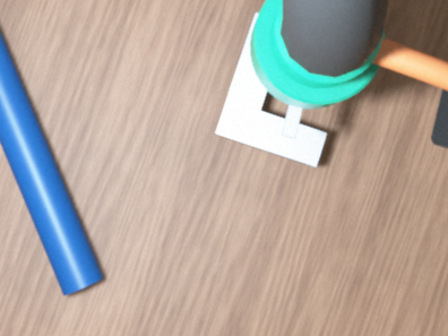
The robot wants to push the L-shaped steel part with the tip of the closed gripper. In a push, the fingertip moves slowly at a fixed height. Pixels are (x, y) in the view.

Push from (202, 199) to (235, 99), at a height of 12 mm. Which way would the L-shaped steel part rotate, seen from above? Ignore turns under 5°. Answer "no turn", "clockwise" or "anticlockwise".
clockwise
